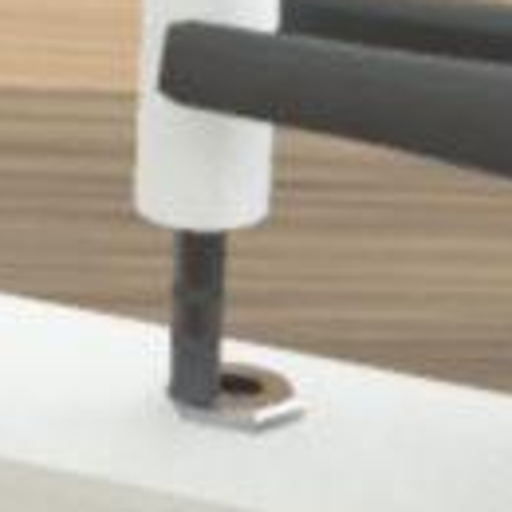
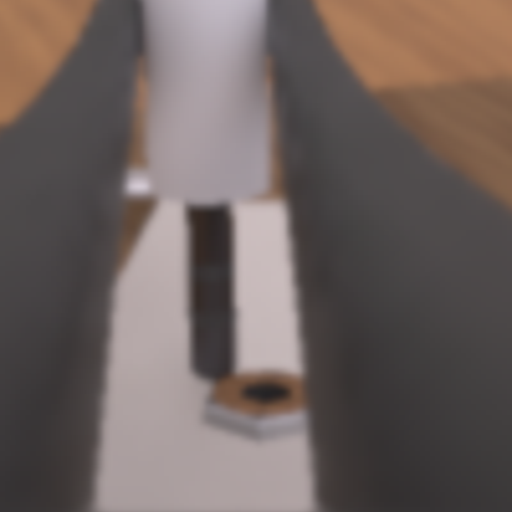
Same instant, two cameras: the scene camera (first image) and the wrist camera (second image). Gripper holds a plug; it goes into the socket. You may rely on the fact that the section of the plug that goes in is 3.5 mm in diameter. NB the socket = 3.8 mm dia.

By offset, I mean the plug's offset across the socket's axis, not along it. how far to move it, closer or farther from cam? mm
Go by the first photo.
farther, 4 mm
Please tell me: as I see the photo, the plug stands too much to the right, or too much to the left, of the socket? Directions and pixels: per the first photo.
Too much to the left
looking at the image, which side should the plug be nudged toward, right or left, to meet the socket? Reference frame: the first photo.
right
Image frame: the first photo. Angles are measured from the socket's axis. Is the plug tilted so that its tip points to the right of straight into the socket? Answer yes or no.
yes
